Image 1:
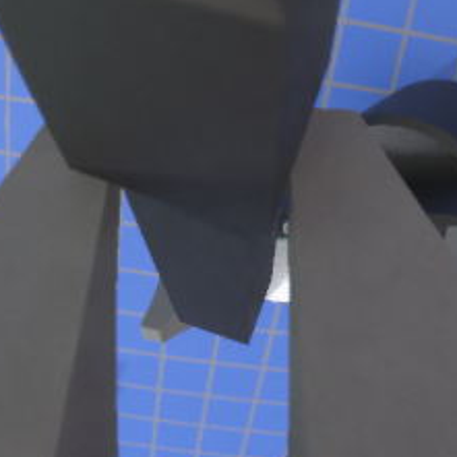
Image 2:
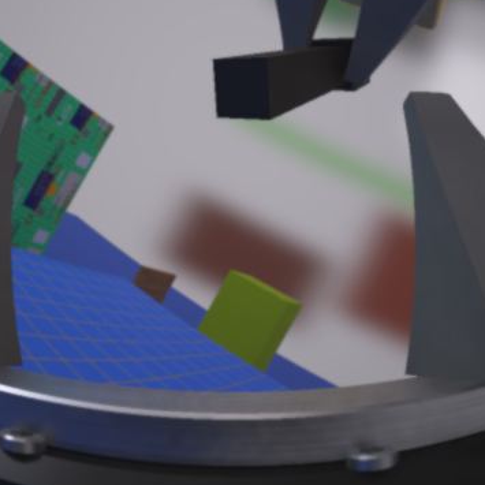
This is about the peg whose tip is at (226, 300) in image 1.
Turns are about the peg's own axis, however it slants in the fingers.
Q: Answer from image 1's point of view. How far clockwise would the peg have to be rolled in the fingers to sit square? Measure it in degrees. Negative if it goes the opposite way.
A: -19
